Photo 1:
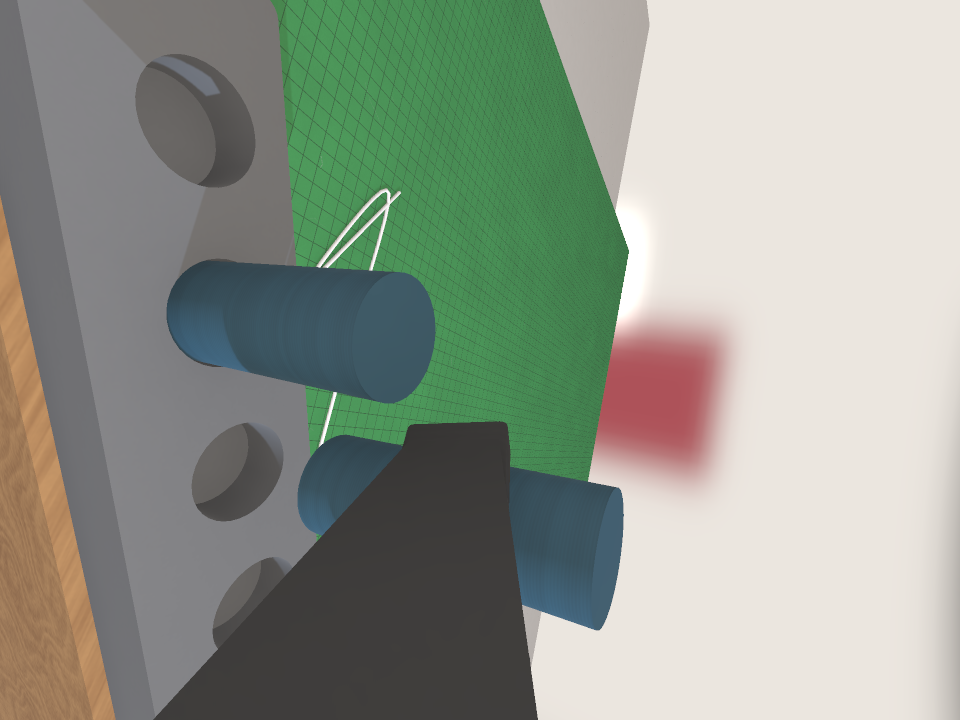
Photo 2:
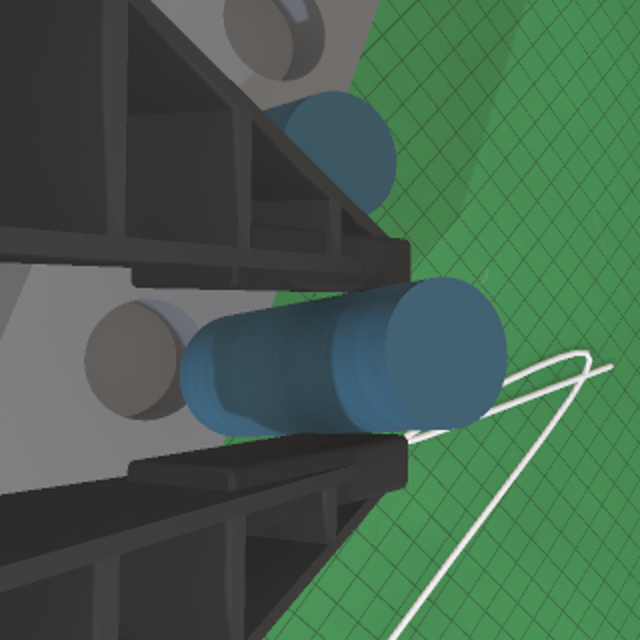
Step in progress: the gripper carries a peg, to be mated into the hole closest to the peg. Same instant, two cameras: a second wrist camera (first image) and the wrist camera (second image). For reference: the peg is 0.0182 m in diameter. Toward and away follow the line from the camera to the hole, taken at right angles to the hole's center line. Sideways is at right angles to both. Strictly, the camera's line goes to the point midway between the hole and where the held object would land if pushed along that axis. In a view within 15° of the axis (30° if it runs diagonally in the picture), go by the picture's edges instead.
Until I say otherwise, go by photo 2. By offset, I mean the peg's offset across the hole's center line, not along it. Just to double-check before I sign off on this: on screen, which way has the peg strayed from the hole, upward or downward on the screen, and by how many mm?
Downward, 2 mm
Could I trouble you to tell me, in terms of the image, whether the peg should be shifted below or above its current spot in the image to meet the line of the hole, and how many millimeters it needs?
Above, 2 mm
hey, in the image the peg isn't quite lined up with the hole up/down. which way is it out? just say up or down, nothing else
down
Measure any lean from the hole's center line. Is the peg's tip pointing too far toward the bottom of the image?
Yes
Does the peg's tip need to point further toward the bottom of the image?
No
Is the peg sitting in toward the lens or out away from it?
out
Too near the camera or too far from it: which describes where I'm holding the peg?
Too far from it.
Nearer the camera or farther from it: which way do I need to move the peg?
Nearer the camera.
